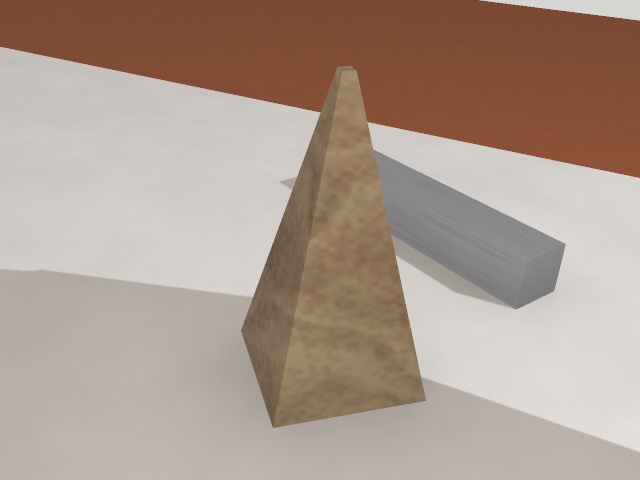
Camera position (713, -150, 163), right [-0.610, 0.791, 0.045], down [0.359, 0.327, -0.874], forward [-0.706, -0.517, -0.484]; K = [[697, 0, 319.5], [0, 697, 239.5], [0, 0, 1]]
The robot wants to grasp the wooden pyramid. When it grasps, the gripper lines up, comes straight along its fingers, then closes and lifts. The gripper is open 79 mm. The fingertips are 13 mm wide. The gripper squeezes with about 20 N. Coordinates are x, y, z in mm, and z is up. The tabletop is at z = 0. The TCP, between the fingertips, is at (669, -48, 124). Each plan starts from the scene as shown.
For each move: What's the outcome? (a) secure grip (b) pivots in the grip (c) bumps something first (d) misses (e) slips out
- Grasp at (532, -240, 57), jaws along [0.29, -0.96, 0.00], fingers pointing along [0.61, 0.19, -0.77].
c
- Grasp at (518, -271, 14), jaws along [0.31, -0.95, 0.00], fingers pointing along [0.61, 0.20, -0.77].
e
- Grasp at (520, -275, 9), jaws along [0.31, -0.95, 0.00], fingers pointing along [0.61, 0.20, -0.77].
e
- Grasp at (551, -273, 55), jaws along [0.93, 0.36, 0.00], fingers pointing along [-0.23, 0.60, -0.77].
e
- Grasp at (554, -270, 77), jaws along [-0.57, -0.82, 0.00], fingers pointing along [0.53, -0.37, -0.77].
a
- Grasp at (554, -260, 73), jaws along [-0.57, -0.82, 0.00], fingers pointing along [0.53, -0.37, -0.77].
a
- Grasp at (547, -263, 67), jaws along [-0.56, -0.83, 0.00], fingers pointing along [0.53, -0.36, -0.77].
a
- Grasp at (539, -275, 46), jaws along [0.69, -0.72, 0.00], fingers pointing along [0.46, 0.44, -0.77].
a
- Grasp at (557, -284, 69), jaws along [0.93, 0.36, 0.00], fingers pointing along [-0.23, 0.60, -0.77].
d
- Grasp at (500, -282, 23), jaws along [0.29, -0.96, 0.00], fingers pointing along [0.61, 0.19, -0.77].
d
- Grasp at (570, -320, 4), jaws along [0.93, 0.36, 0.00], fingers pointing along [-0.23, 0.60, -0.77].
c
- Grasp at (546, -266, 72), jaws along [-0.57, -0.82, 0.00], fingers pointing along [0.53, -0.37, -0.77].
a
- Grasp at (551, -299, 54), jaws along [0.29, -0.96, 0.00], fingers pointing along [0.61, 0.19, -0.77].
c
